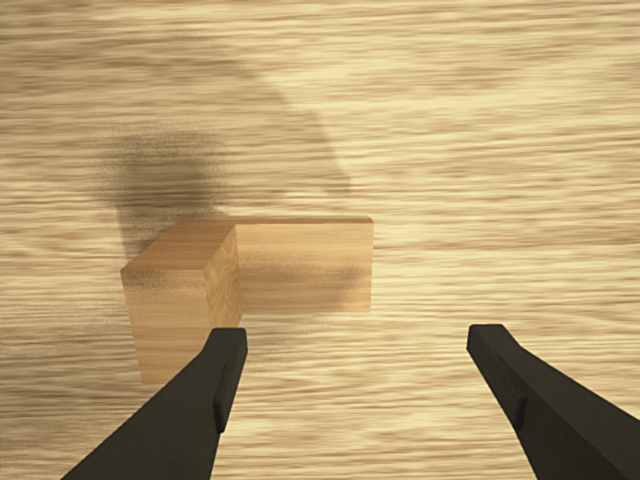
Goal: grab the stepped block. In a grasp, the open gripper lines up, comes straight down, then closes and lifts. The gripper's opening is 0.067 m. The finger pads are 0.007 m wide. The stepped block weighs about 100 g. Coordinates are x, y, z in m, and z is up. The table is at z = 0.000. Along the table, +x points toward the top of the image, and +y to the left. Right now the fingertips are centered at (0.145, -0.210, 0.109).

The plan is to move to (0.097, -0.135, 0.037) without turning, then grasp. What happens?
It's held firmly, and lifts cleanly.
